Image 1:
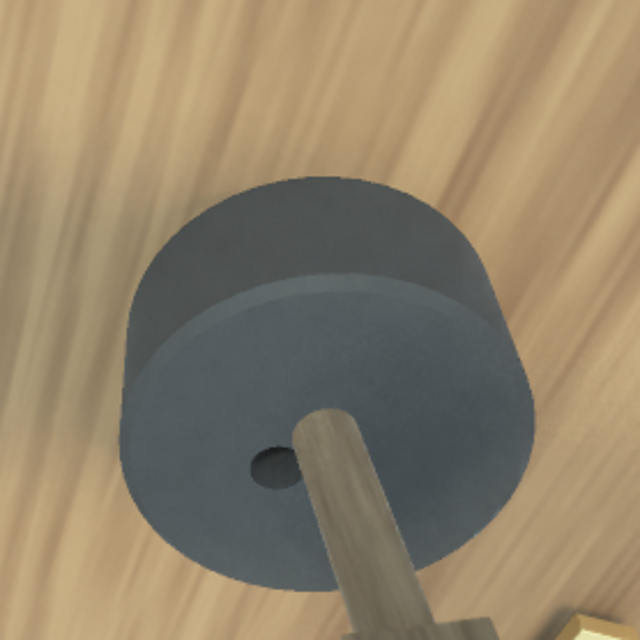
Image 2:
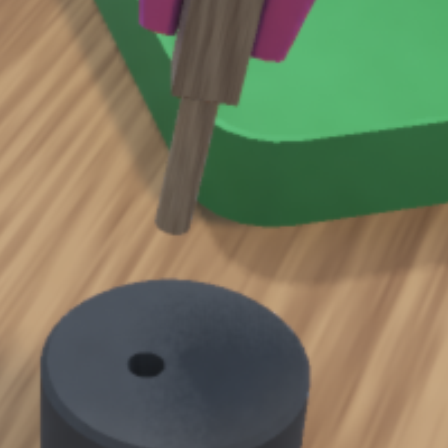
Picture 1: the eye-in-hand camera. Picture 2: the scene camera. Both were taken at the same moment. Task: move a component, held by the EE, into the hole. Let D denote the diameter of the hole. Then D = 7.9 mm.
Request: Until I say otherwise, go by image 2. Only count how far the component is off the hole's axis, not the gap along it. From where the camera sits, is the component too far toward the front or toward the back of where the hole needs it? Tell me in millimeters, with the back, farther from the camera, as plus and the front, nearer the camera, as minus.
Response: +22.0 mm
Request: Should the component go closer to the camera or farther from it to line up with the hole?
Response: Closer
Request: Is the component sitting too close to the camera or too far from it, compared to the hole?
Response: Too far
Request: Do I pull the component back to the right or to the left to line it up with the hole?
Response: left
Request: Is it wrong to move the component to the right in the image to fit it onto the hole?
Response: Yes
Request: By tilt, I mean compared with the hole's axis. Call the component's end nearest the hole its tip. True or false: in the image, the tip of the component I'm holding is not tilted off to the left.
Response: False
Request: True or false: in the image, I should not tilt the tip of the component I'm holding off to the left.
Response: True
